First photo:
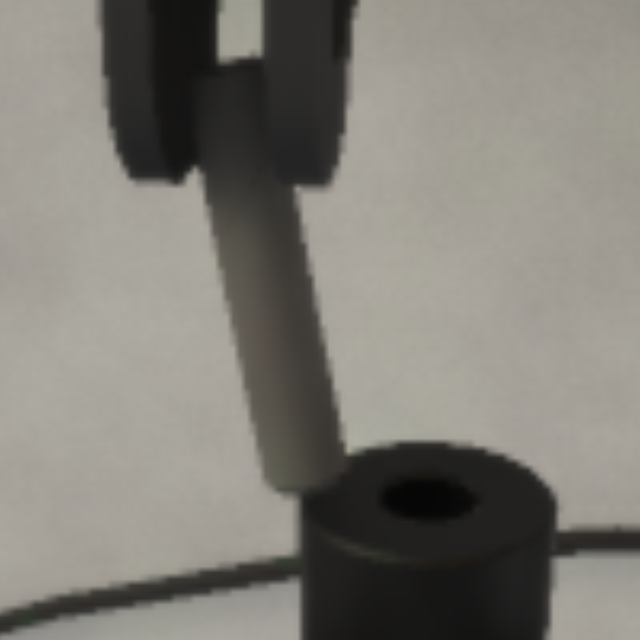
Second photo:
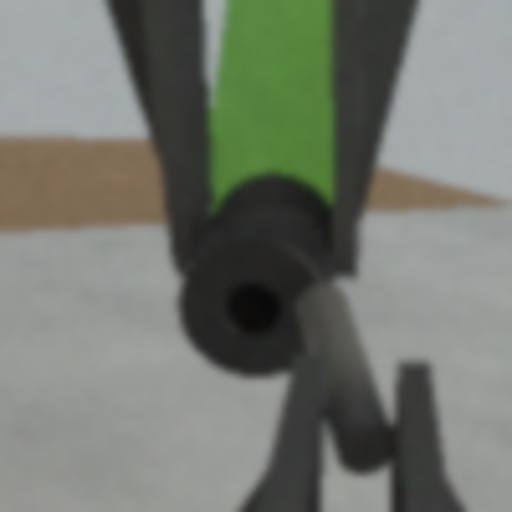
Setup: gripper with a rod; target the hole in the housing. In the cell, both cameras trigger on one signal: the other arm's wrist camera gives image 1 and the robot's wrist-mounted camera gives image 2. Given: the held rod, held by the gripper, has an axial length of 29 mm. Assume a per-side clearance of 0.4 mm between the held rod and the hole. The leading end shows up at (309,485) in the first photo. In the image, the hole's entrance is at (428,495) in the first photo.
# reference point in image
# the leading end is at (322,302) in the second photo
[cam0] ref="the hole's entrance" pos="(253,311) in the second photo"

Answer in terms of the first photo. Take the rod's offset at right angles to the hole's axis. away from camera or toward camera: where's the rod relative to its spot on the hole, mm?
toward camera, 1.3 mm
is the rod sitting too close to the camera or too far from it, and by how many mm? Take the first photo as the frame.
too close to the camera, 1.3 mm
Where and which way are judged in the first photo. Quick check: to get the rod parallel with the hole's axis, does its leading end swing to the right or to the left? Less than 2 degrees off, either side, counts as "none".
Left
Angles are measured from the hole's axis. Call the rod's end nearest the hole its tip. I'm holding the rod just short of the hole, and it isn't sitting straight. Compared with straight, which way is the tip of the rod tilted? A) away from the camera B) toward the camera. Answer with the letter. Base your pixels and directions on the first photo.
B
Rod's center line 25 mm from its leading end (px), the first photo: (237,127)
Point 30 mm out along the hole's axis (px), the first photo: (441,71)
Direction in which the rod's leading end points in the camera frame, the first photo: [0.17, 0.94, 0.30]
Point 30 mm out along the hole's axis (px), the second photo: (218,432)
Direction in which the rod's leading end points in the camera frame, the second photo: [-0.17, -0.42, 0.89]
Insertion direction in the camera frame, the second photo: [0.02, -0.30, 0.95]
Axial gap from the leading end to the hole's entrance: 1.4 mm
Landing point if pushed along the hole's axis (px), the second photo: (322,298)
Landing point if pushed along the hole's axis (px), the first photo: (309,502)
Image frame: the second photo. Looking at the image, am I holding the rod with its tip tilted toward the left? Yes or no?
Yes
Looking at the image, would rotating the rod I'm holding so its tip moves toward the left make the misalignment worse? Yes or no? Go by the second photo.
Yes
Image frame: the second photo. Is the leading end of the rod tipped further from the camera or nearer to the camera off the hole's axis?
Nearer
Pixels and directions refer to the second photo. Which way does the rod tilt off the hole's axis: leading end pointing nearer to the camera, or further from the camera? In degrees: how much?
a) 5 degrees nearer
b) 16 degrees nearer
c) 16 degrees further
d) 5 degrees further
a
